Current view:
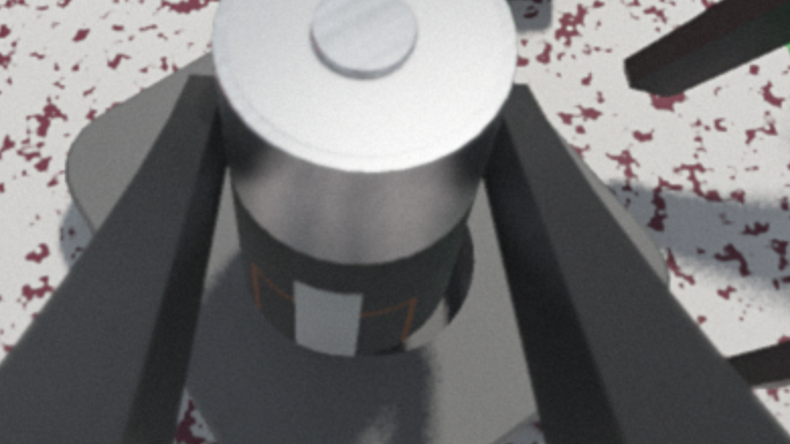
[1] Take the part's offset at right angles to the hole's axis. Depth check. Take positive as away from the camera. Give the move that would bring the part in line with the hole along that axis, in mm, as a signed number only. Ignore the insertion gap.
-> +4

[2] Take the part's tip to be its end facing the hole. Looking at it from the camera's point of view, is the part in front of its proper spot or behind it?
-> front

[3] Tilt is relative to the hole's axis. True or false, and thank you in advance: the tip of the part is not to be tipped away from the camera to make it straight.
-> False

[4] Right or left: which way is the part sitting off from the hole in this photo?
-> left

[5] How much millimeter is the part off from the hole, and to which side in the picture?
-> 4 mm to the left
